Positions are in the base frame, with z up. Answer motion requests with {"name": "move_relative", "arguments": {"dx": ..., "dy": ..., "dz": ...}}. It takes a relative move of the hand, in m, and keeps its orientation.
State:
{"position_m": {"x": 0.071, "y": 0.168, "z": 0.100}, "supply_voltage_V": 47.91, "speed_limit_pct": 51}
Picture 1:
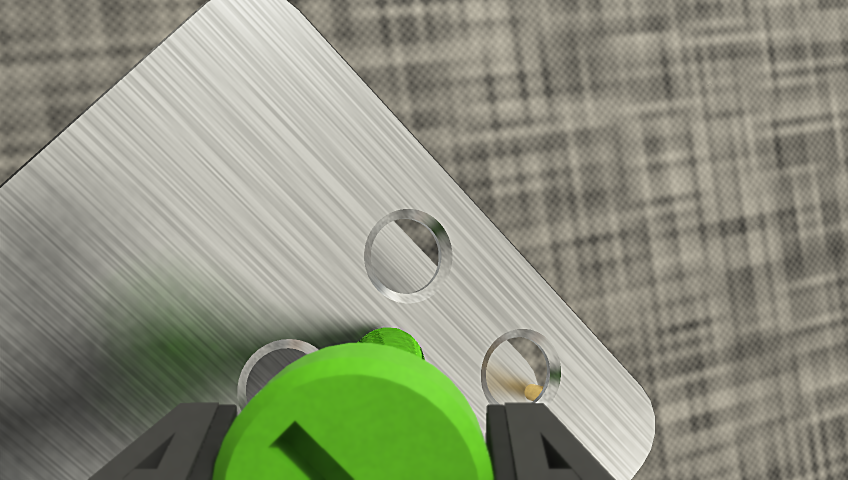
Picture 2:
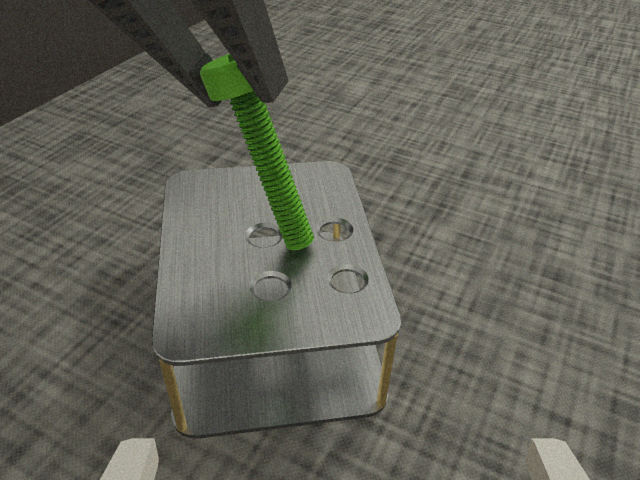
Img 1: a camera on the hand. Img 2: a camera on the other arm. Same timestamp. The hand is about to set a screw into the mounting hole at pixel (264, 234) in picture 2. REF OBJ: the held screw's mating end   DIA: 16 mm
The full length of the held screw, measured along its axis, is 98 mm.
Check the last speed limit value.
51%
